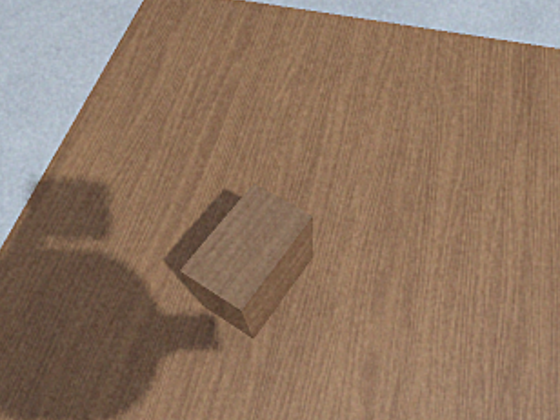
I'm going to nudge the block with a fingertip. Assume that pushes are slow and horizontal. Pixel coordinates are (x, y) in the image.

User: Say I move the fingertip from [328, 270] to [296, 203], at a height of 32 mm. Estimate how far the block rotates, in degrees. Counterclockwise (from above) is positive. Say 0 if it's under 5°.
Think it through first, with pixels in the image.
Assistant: In the image, it goes mostly up.
The center of mass is at [253, 263]. Projected to the push's height, it's at [252, 256].
The push's line passes right of the center of mass.
Pushing up, right of the center of mass, turns it counterclockwise.
Answer: 29
